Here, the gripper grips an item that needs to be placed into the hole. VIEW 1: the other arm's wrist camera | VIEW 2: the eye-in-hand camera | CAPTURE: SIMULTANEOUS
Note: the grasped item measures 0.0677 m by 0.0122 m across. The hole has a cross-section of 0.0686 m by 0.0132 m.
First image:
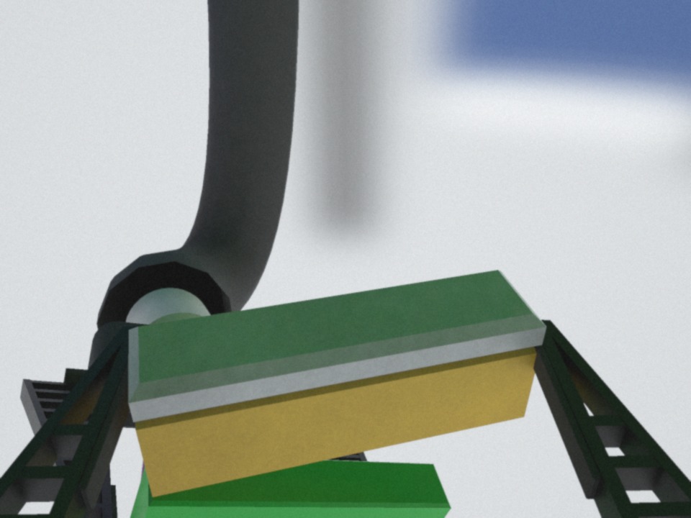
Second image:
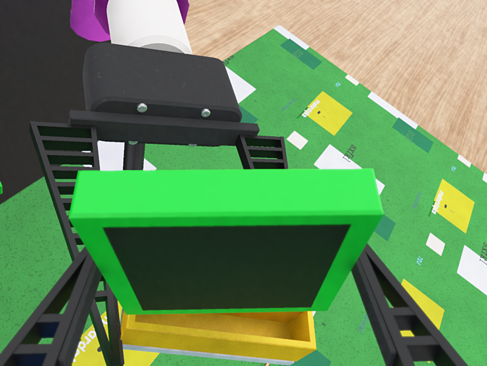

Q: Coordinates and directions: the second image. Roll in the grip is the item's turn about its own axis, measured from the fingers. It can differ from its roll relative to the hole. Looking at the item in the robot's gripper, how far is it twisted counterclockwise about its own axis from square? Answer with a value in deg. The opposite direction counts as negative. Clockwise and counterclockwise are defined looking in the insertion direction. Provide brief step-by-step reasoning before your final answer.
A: Across its leading end, its midline runs from (130, 297) to (322, 294)
Square in the fingers, that would run from (130, 297) to (322, 294)
So it's rolled about 0°
Answer: 0

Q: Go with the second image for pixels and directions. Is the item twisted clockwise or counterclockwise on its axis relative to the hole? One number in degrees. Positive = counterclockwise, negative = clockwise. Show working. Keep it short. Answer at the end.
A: Across its leading end, its midline runs from (130, 297) to (322, 294)
Matched to the hole, that would run from (131, 294) to (322, 297)
So it's rolled about 2° counterclockwise
Answer: 2

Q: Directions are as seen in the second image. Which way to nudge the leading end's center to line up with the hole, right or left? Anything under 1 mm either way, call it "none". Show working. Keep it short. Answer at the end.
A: Leading end at (227, 296), hole at (227, 315)
Gap along the axis ≈ 17.1 mm
Pushed straight in, it lands at (212, 313)
Its miss has a component of 15.9 px left
Scale that way ≈ 2.54 px/mm
Offset = 15.9 / 2.54 = 6.3 mm
Answer: right

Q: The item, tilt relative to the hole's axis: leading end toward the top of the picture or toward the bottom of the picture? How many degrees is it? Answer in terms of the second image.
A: 3° up

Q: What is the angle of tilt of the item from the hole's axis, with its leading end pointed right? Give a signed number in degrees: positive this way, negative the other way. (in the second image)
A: 19
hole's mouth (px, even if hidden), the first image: (338, 420)
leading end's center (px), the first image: (309, 480)
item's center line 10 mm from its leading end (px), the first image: (295, 507)
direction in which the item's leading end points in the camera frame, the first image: [0.34, -0.79, -0.51]
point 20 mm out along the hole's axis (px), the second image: (247, 295)
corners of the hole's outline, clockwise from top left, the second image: (139, 286), (307, 309), (310, 342), (134, 321)
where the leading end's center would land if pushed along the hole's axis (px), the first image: (308, 426)

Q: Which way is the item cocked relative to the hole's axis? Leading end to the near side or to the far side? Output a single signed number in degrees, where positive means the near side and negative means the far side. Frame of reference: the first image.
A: -1

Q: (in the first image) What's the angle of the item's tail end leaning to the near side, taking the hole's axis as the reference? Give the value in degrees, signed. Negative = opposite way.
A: 1
